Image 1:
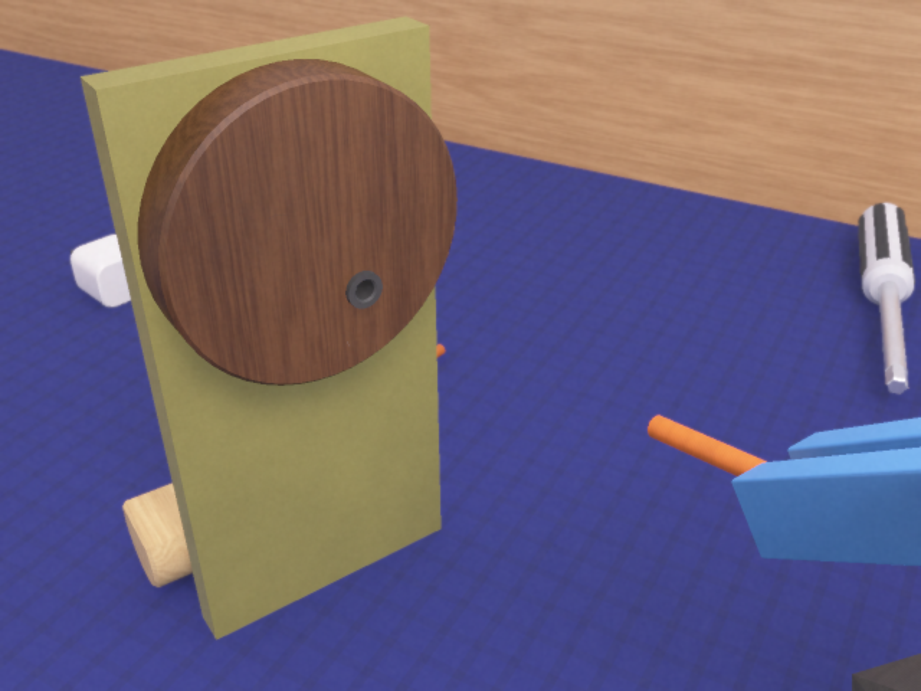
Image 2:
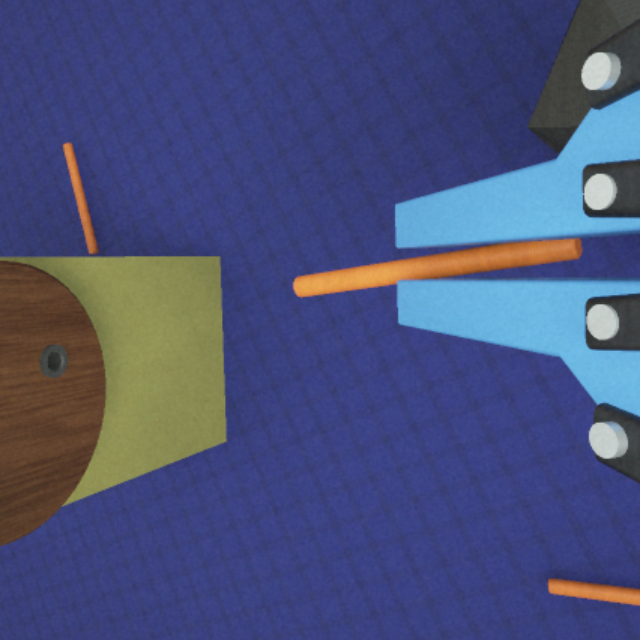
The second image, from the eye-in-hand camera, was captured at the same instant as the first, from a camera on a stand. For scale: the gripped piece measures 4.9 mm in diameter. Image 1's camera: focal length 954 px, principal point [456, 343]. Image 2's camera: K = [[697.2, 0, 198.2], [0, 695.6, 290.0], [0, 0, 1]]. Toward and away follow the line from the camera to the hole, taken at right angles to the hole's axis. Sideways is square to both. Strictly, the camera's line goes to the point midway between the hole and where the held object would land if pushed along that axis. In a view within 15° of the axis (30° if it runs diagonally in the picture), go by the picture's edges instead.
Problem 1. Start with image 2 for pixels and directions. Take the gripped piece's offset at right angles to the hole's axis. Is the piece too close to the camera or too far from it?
Too close

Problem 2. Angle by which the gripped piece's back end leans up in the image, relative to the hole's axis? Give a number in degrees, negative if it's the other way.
6

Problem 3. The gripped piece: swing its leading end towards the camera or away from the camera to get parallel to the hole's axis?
towards
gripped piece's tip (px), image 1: [653, 425]
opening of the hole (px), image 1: [365, 291]
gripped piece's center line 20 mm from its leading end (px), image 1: [736, 462]
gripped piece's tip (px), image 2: [298, 287]
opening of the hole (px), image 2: [55, 361]
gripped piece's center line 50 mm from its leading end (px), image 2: [521, 253]
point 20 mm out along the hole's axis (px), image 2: [104, 364]
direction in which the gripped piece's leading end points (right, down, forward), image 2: [-0.72, 0.12, 0.69]
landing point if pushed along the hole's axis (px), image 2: [54, 291]
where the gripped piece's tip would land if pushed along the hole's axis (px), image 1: [434, 269]
